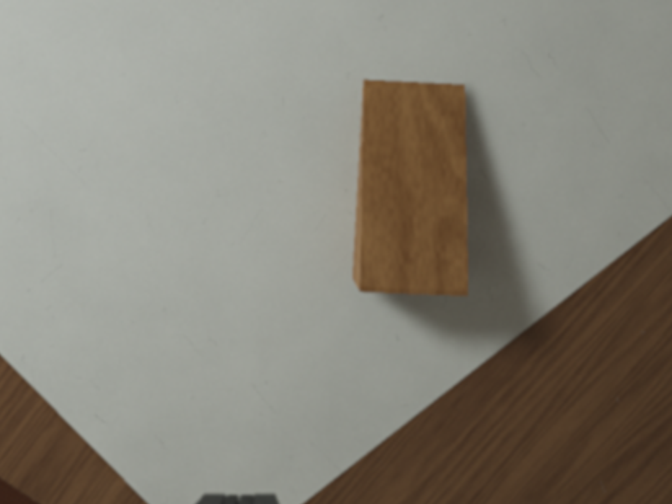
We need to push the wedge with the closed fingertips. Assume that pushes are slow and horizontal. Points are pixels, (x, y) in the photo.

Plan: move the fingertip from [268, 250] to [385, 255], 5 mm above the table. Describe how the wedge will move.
It slides, and turns counterclockwise by about 25° (seen from above).
